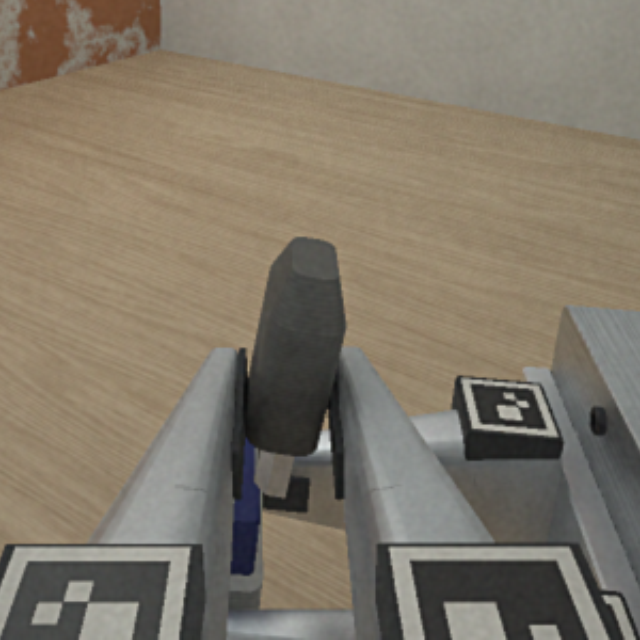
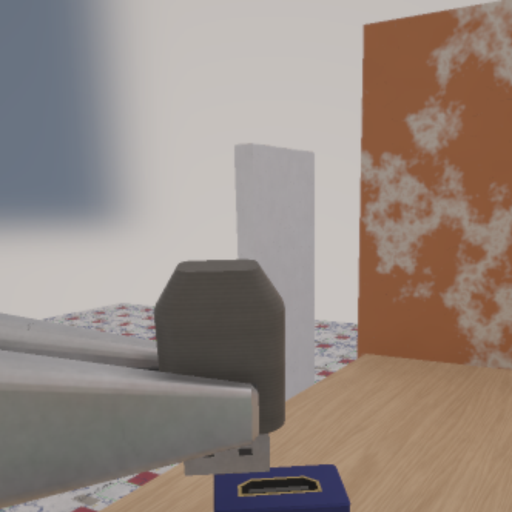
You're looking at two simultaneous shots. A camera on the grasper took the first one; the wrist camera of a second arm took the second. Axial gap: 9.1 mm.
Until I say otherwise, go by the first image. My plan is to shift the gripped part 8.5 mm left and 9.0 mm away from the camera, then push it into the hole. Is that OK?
Not yet. Tilt the gripped part's back end 4.6° left, pivoting on its tip. Then make that move, and guide it straight in.
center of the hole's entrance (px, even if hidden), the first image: (214, 463)
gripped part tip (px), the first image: (269, 462)
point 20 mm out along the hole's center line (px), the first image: (224, 358)
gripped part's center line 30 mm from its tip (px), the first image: (308, 287)
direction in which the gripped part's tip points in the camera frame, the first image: [-0.17, 0.93, 0.31]
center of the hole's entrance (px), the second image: (278, 485)
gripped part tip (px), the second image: (227, 467)
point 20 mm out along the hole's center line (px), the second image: (277, 386)
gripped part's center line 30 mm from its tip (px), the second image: (219, 296)
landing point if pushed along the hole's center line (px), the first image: (263, 510)
